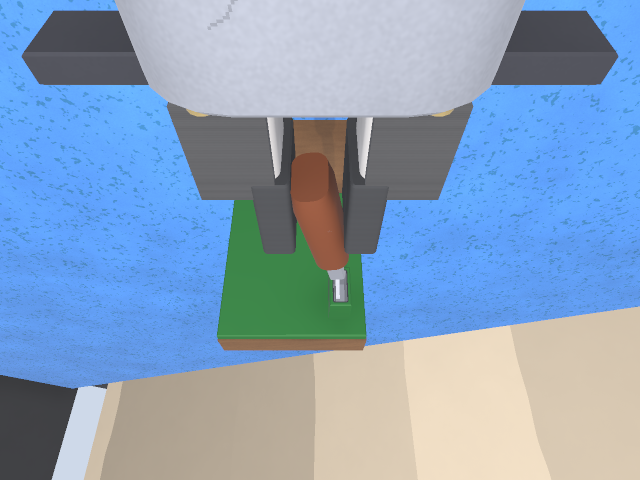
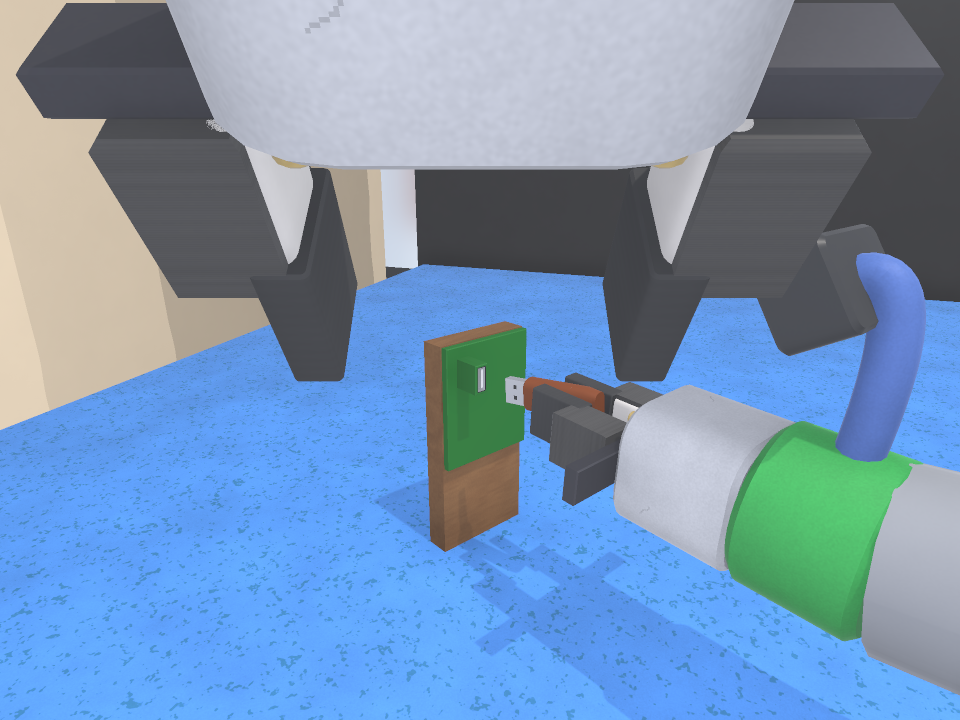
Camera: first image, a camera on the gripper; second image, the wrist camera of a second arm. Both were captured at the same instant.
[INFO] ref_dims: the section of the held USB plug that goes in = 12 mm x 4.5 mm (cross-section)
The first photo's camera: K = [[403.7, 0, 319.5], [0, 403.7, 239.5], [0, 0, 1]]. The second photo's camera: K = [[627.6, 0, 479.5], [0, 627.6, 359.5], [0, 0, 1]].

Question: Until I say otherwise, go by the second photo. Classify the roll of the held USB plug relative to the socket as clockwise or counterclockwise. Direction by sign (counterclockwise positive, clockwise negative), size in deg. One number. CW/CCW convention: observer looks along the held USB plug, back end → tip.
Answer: -0.3

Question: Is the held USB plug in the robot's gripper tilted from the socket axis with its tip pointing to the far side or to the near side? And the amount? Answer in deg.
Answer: Near side, 6.8°

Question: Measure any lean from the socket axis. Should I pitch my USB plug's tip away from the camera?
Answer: Yes.

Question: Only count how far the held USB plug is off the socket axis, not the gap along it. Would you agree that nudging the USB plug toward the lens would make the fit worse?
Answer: No

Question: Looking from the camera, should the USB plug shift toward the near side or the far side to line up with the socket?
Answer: Near side

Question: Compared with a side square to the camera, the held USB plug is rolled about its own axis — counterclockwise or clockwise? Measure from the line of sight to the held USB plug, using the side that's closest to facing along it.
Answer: Counterclockwise
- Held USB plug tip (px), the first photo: [337, 262]
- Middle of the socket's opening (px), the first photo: [340, 285]
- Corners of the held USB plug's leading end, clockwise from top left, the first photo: [329, 246], [343, 245], [344, 279], [330, 280]
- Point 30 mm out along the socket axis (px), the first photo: [345, 243]
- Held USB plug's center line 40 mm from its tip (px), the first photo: [315, 197]
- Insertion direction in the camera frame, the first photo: [-0.01, 0.51, 0.86]
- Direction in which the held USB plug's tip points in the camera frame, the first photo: [0.16, 0.44, 0.88]
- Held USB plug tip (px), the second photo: [508, 389]
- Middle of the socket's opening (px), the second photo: [481, 379]
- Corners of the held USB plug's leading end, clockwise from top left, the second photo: [504, 378], [510, 375], [511, 399], [505, 402]
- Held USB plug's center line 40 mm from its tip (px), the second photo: [582, 403]
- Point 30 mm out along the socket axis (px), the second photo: [525, 397]
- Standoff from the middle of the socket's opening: 16.8 mm
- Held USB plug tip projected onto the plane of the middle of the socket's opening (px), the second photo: [484, 379]
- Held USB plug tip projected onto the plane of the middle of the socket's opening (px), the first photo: [334, 284]

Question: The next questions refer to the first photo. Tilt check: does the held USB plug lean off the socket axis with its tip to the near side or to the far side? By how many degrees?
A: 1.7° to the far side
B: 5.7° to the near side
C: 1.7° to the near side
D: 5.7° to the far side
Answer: D
